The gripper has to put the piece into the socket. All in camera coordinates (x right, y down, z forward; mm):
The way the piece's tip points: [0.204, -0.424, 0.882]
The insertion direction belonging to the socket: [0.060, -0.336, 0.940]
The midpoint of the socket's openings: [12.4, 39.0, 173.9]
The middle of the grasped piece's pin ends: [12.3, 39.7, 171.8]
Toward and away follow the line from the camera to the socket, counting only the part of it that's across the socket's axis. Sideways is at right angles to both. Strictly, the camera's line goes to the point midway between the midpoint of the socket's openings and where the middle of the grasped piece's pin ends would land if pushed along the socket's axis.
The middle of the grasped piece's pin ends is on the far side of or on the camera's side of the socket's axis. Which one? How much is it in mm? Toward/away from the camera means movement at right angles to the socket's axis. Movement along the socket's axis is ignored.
0 mm

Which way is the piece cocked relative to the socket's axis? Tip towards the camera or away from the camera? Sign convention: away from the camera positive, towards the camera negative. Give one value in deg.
-6

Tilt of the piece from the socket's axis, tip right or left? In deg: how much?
9° right
